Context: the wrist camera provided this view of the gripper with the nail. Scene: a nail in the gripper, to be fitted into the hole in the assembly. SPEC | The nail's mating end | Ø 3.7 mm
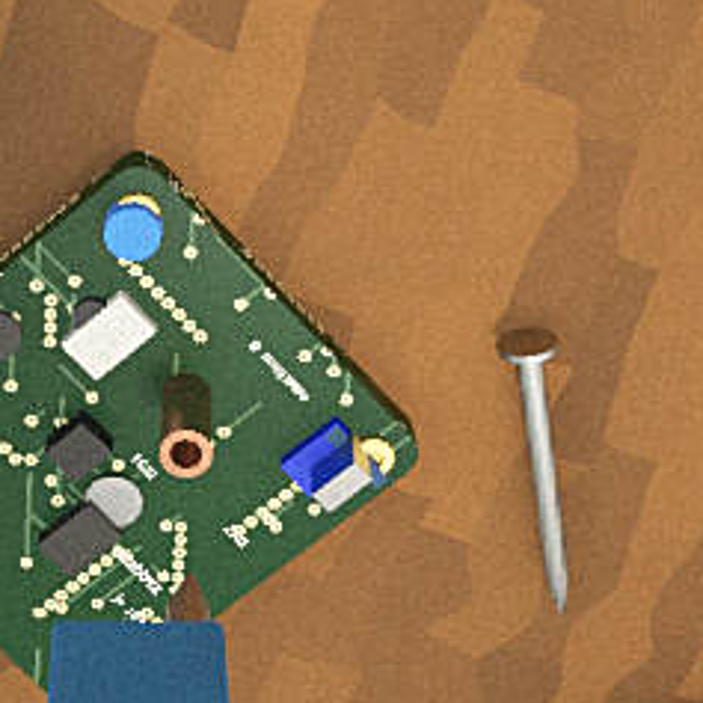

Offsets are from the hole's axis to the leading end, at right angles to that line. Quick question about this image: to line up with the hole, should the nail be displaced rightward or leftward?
It should be displaced leftward.
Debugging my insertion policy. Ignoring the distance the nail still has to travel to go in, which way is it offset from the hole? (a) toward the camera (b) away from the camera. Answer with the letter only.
a
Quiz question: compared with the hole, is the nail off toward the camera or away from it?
Toward it
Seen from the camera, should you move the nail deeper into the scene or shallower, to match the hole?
Deeper
